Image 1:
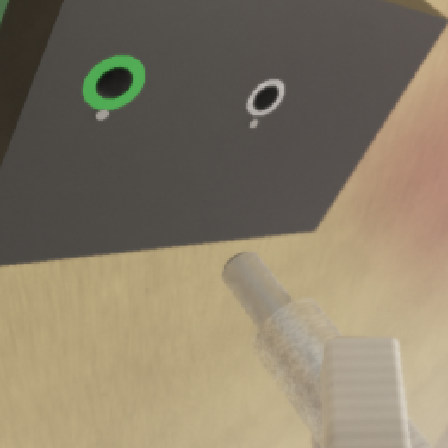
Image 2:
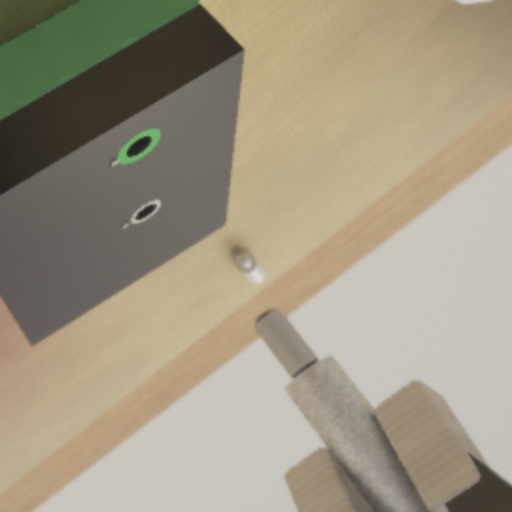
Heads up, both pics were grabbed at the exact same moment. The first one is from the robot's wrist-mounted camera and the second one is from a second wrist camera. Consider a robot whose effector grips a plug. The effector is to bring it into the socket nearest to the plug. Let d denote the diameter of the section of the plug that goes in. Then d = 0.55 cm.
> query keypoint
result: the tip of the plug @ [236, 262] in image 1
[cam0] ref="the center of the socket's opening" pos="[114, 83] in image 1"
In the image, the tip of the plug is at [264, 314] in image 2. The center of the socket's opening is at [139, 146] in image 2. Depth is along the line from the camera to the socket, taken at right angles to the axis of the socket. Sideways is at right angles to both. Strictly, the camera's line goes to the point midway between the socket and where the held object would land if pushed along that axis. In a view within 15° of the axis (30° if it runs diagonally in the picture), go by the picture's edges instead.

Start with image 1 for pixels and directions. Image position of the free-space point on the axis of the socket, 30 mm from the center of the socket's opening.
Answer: [211, 209]

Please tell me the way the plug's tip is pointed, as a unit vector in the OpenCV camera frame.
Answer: [-0.60, -0.63, 0.49]

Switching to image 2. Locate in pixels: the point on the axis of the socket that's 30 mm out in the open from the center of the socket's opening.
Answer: [233, 269]

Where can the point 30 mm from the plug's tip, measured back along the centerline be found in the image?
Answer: [395, 486]

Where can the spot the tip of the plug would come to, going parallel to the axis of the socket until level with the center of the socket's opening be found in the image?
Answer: [134, 145]

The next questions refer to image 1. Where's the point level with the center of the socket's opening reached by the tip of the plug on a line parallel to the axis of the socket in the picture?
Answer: [104, 87]

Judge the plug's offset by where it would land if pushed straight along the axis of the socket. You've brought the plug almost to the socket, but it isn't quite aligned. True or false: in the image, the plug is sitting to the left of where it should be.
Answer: True

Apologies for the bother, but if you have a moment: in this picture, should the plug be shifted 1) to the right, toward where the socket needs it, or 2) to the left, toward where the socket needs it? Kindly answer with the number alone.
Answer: 1

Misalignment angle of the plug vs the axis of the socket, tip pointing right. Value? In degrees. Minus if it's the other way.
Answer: 0.0

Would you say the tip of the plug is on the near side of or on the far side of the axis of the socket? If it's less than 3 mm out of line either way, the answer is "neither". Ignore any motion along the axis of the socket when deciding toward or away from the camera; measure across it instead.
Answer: neither

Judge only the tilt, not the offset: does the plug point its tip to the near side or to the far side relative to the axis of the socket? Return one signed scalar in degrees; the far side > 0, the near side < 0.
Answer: 0.0

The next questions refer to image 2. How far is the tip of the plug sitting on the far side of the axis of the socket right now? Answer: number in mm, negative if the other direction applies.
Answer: -1.7

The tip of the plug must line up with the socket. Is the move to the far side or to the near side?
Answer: Far side
